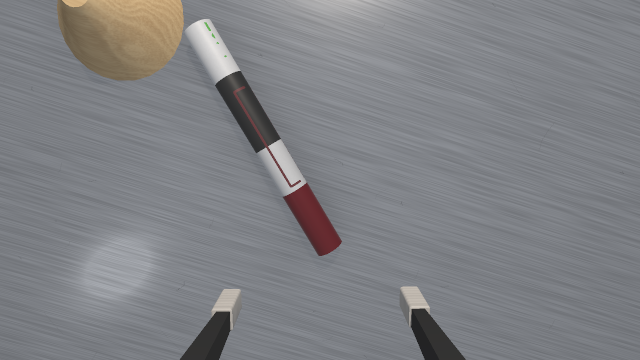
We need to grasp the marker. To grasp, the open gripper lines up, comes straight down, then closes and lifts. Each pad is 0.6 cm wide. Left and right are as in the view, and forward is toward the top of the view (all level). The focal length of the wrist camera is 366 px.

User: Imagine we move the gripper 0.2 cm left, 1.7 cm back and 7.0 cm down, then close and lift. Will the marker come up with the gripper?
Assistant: No.

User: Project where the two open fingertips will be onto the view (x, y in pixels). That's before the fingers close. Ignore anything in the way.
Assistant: (264, 269) and (370, 268)

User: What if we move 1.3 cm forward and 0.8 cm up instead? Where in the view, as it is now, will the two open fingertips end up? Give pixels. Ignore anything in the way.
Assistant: (236, 275) and (405, 273)

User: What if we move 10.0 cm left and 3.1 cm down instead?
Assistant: (46, 268) and (177, 266)

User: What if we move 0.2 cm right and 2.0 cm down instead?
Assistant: (255, 277) and (394, 275)

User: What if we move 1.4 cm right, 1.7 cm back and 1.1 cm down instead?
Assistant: (280, 322) and (424, 320)

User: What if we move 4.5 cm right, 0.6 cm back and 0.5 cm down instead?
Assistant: (353, 307) and (505, 305)

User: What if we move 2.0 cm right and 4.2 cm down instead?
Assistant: (297, 259) and (420, 257)

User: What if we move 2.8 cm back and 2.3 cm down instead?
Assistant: (253, 330) and (386, 328)

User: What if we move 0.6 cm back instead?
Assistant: (242, 312) and (398, 310)
